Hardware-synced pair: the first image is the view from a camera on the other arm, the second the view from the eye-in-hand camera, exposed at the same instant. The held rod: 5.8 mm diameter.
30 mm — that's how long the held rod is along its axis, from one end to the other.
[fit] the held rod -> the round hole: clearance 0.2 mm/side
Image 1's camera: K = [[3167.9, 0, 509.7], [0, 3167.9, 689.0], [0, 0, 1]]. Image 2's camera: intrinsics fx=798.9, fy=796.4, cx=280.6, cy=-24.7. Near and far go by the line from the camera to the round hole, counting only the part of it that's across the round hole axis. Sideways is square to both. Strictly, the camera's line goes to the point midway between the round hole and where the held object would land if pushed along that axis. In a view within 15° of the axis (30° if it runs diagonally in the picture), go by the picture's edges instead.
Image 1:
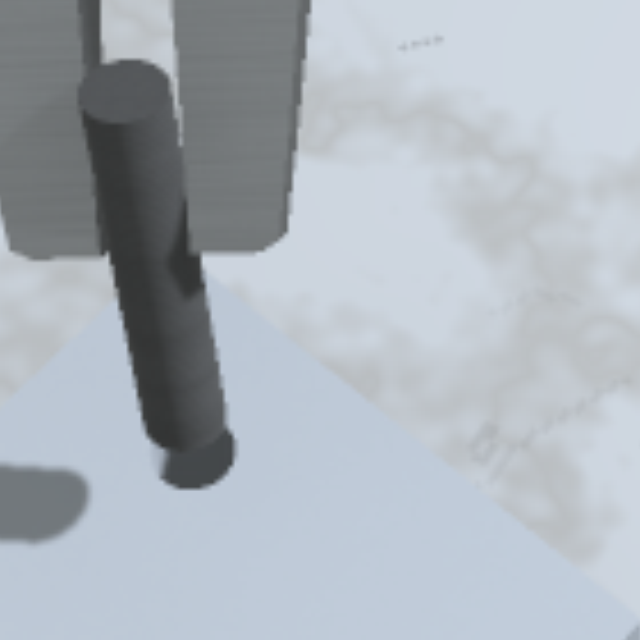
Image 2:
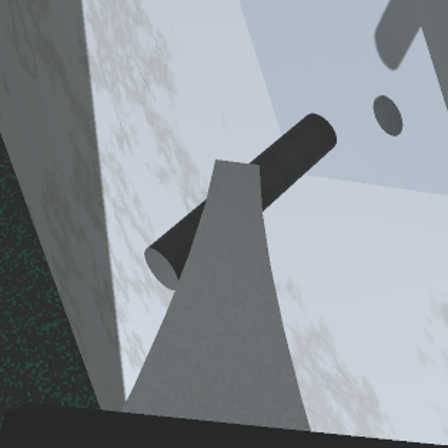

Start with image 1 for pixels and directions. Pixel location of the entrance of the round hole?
x=192, y=451
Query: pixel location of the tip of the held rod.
x=185, y=420
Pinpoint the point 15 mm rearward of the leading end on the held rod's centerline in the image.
x=156, y=264
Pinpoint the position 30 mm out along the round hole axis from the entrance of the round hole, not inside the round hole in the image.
x=132, y=235
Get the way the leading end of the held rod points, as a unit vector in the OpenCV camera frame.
[0.04, 0.61, 0.79]
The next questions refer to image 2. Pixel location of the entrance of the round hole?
x=387, y=115
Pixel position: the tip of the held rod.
x=320, y=131
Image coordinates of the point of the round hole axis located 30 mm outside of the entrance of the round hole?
x=206, y=201
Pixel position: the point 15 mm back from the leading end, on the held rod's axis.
x=247, y=194
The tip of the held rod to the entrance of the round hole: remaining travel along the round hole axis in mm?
10.0 mm
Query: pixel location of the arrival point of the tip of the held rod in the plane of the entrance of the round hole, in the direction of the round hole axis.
x=374, y=106
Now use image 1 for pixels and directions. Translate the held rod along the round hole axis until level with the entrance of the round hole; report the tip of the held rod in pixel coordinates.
x=203, y=484
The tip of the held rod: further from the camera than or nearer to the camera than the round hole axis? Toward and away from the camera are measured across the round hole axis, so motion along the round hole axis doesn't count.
Nearer
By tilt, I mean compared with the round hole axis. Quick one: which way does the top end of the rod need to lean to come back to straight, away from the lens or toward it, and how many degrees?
Toward the lens, 14°
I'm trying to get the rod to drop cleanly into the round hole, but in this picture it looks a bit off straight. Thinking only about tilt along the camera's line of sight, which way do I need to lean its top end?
Toward the camera
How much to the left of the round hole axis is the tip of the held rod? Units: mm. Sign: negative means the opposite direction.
-0.1
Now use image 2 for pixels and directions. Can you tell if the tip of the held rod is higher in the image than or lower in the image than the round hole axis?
Higher
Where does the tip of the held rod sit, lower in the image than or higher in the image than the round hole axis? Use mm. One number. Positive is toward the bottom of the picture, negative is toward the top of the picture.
-2.0
